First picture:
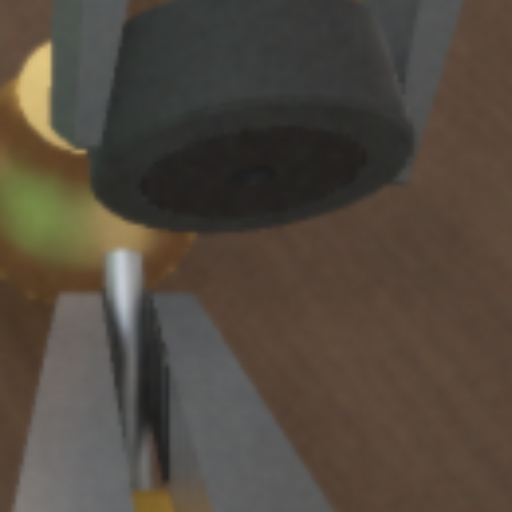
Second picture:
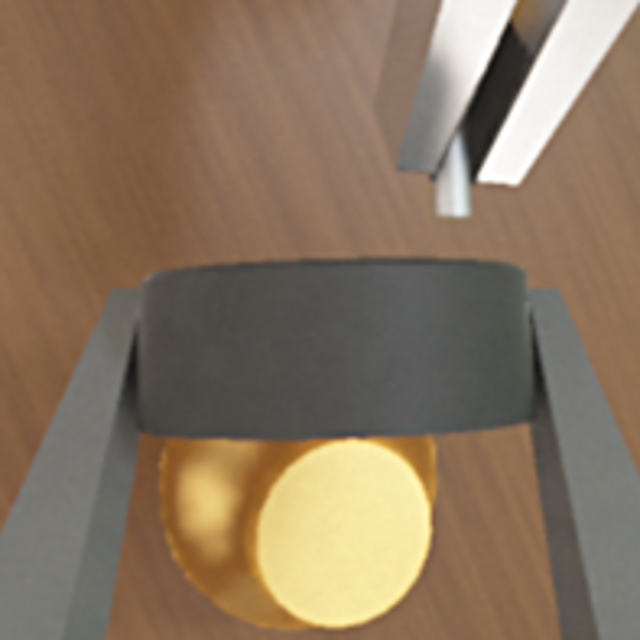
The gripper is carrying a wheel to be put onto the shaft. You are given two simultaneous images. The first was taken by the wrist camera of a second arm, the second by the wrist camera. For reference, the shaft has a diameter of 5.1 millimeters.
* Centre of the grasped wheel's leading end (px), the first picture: [252, 175]
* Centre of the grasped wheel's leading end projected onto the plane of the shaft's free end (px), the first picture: [260, 245]
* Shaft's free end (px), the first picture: [123, 255]
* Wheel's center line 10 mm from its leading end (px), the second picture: [335, 360]

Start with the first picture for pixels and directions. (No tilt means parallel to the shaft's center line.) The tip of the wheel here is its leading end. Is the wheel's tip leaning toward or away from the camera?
It's leaning toward the camera.

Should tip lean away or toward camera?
away
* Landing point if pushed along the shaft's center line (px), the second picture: [334, 197]

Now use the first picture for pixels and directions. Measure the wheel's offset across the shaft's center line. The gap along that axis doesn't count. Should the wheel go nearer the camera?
No

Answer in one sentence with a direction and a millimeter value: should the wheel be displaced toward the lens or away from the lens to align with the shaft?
It should be displaced 2.7 mm away from the lens.
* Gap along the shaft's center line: 9.3 mm
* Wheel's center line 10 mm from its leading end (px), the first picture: [238, 108]

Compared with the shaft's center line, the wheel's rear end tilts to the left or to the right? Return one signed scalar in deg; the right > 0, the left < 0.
-5

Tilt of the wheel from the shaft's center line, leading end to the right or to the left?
Right
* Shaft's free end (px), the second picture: [450, 219]
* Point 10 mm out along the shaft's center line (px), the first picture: [119, 182]
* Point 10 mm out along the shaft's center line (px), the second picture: [452, 295]
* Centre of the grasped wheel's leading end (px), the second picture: [333, 273]

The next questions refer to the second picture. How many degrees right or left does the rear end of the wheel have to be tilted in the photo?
2° left.

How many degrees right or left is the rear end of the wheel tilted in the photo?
2° right.
